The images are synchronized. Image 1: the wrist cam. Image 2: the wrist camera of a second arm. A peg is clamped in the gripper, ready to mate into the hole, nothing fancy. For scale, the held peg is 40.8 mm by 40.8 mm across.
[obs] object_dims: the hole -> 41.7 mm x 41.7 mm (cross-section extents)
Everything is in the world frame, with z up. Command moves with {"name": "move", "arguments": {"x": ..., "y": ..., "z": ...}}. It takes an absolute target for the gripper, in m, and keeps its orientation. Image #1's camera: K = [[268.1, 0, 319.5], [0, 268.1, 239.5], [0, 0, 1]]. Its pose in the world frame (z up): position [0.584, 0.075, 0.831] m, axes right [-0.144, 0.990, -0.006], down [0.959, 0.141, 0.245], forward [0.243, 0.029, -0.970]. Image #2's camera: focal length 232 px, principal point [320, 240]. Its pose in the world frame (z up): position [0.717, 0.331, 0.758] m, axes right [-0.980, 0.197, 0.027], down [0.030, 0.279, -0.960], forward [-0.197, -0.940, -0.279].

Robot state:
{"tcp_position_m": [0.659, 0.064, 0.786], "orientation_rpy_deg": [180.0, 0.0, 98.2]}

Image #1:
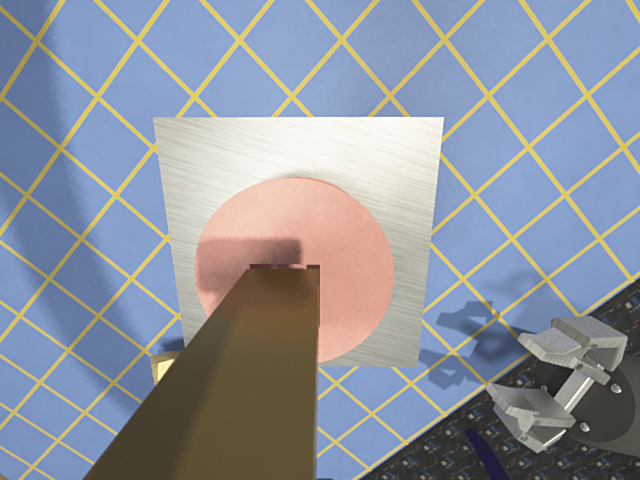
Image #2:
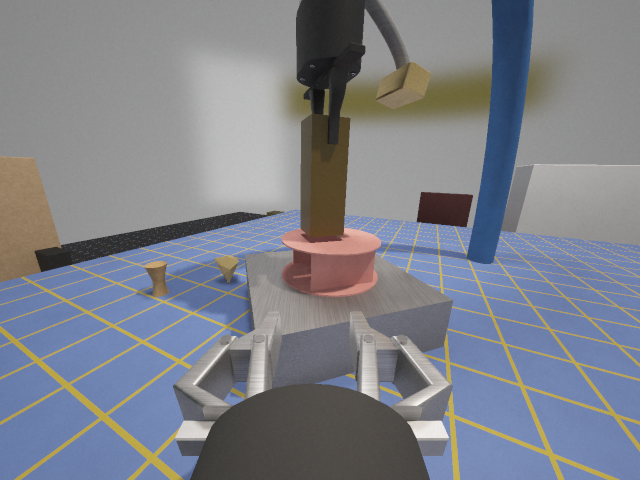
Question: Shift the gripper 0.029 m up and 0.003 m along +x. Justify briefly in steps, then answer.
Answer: Now at [0.659, 0.064, 0.786]
Move by [0.003, 0.000, 0.029]
x: 0.659 + 0.003 = 0.662
y: 0.064 + 0.000 = 0.064
z: 0.786 + 0.029 = 0.815
=> {"name": "move", "arguments": {"x": 0.662, "y": 0.064, "z": 0.815}}
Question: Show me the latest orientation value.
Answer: [180.0, 0.0, 98.2]
